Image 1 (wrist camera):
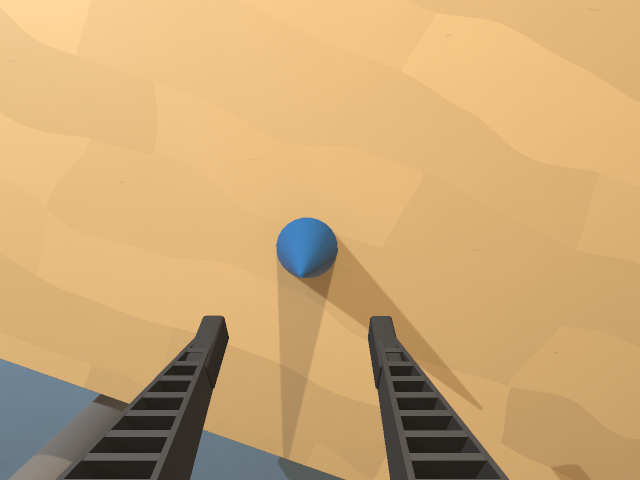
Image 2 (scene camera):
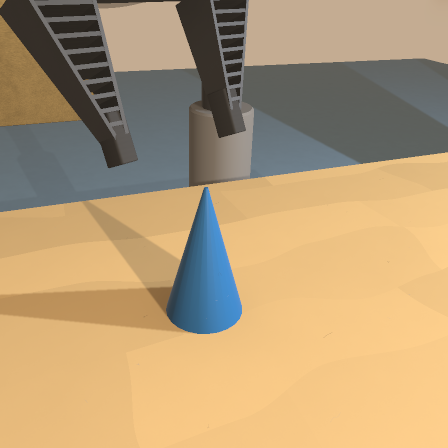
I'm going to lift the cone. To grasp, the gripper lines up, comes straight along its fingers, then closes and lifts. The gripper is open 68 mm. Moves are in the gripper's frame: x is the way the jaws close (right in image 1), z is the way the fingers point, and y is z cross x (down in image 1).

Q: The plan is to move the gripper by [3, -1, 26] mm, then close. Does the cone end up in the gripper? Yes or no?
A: No
